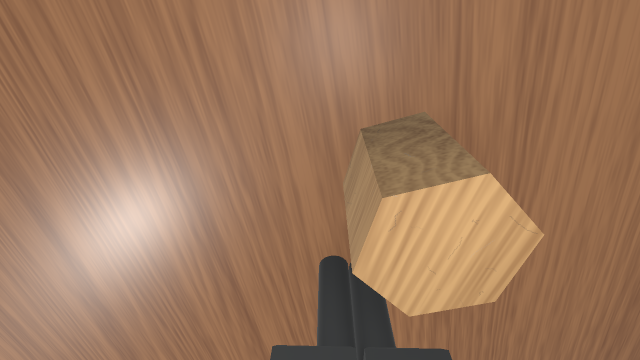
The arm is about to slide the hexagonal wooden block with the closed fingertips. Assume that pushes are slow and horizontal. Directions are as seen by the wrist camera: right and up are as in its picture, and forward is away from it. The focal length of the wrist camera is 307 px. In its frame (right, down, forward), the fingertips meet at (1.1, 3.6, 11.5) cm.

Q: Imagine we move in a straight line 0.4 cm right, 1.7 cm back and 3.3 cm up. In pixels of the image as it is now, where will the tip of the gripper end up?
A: (365, 187)

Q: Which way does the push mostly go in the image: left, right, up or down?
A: up

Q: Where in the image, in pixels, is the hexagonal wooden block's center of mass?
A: (417, 202)

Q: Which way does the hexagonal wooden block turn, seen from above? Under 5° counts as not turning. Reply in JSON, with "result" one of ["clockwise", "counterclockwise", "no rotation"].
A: {"result": "clockwise"}
